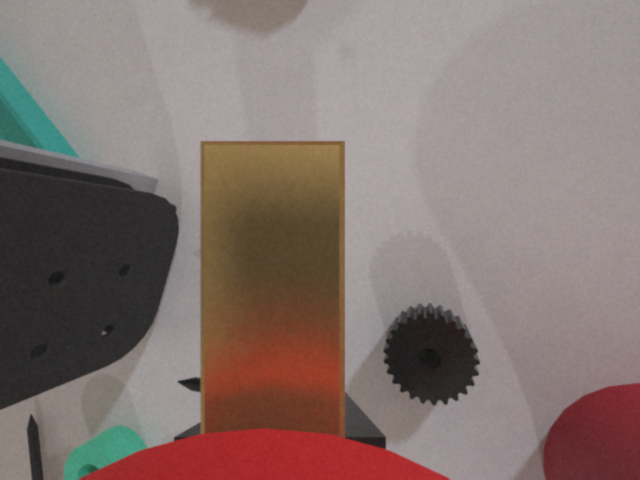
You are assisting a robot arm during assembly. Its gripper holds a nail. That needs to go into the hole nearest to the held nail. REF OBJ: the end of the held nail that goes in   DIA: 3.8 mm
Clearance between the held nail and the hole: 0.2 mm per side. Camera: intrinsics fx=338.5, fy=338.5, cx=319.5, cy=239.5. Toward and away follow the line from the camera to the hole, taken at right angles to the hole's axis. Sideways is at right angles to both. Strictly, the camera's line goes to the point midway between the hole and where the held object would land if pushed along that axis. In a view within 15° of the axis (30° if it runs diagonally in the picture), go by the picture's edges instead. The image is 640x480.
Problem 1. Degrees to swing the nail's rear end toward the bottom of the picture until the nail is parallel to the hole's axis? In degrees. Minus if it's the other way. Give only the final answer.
16

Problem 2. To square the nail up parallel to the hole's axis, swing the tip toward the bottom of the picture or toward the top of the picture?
Up

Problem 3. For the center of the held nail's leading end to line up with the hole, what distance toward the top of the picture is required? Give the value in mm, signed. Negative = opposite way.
2.9

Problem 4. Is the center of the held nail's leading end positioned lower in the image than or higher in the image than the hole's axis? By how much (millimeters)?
Lower, 2.9 mm
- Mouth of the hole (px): (109, 331)
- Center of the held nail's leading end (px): (177, 381)
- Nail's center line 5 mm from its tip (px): (192, 383)
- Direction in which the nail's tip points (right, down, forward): [-0.96, 0.00, 0.29]
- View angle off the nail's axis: 54°
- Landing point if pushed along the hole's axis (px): (103, 339)
